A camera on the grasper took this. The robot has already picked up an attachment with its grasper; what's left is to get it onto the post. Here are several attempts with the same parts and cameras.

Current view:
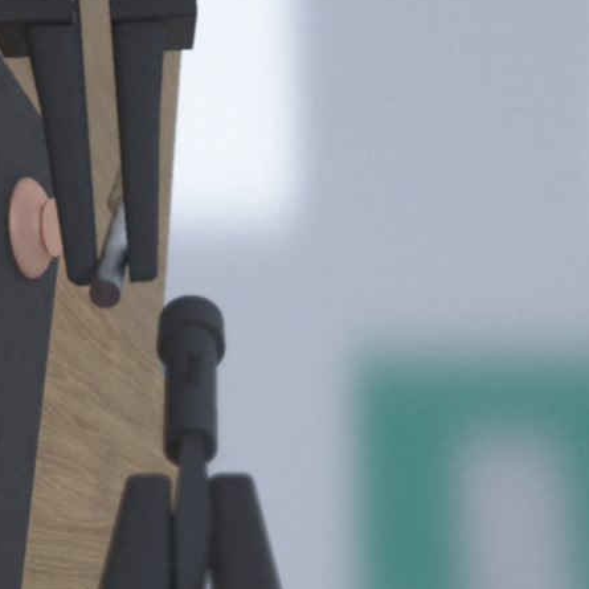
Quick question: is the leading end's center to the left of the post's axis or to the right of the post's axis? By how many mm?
right, 16.2 mm
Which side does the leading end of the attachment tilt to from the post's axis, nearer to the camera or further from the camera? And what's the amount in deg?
nearer, 5 degrees
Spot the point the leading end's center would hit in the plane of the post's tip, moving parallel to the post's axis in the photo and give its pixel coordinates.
(191, 306)

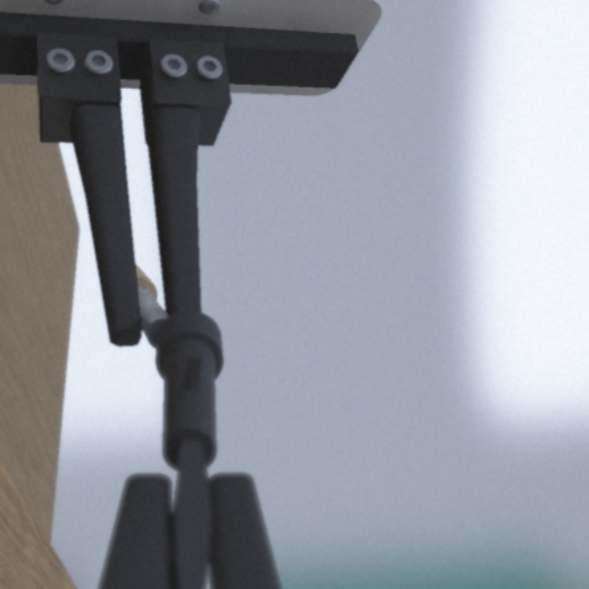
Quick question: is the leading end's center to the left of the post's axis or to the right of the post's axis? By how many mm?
right, 4.7 mm
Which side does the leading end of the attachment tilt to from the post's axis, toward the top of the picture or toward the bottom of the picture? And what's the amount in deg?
up, 17 degrees
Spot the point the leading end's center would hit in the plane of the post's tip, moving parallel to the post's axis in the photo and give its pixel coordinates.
(187, 336)

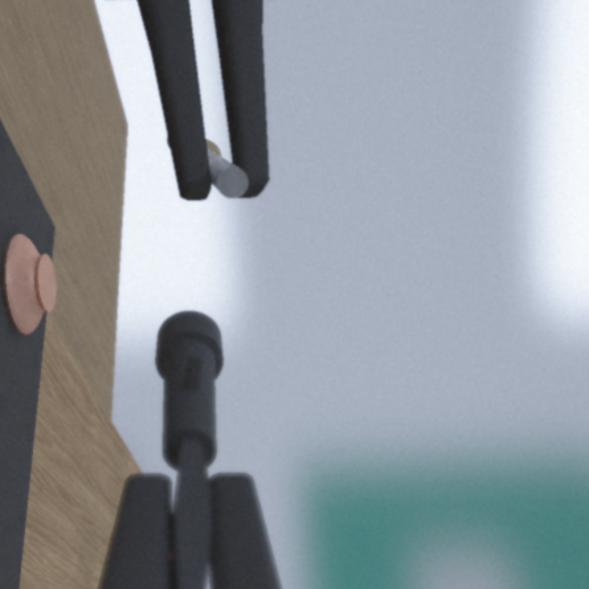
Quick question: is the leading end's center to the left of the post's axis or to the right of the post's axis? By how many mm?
left, 9.4 mm
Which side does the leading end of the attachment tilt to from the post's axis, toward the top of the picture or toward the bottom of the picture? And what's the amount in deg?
up, 9 degrees
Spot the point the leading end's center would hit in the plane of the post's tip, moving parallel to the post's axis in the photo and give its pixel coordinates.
(184, 318)

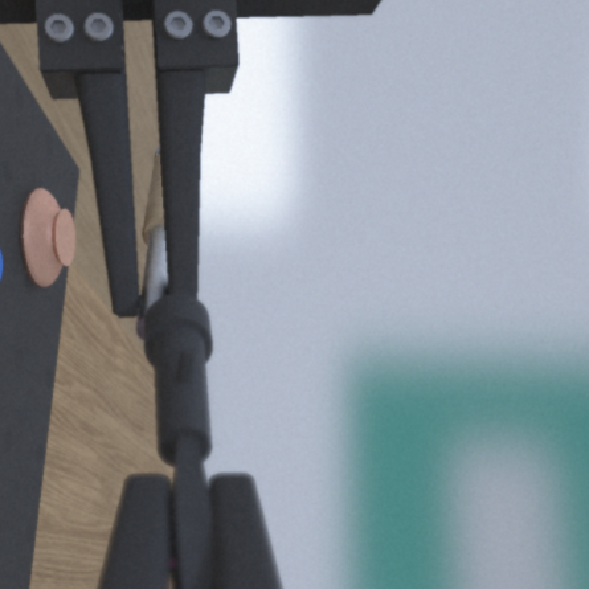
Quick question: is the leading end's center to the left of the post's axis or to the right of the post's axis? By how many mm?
right, 4.8 mm
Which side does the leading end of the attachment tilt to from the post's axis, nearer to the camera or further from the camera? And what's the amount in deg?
nearer, 5 degrees
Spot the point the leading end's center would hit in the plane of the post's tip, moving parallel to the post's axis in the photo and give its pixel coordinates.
(178, 295)

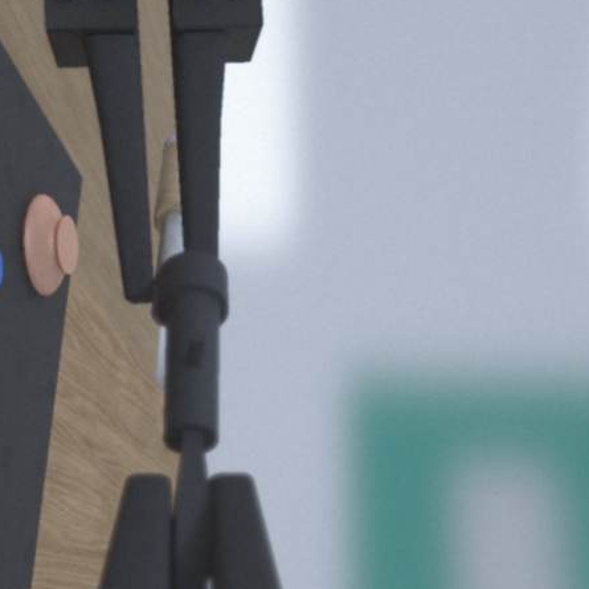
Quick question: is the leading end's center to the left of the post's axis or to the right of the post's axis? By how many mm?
right, 4.3 mm
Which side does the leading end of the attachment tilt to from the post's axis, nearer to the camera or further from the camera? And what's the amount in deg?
nearer, 21 degrees
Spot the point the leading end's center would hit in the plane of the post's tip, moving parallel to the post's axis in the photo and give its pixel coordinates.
(193, 271)

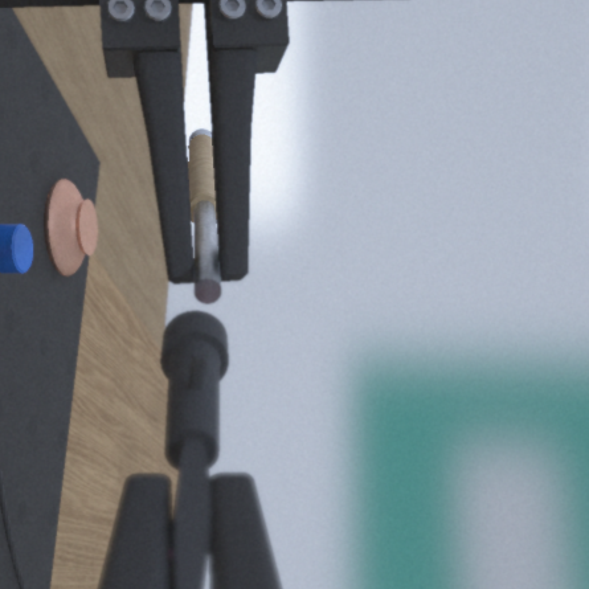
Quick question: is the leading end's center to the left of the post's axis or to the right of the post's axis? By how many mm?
left, 2.6 mm
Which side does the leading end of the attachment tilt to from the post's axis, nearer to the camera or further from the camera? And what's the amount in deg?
0 degrees
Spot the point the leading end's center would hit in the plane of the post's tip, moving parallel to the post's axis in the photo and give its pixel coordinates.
(195, 289)

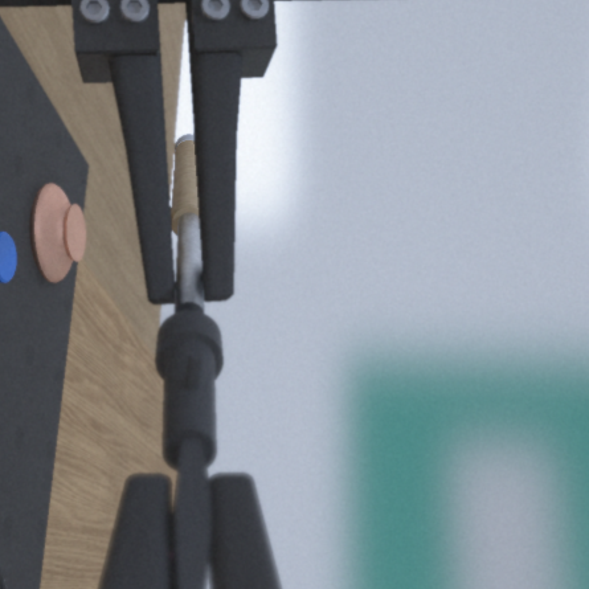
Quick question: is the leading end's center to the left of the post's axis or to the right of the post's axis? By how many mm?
0.0 mm
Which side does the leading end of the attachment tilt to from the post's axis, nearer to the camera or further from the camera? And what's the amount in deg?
0 degrees
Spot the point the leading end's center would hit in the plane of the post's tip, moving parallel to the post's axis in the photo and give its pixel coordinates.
(189, 315)

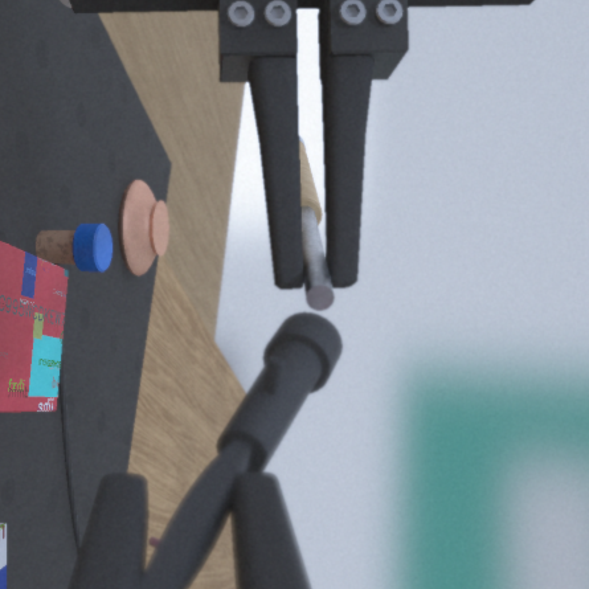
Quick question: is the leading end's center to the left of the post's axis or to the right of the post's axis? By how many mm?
left, 3.2 mm
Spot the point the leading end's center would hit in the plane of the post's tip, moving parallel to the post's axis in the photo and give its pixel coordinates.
(302, 285)
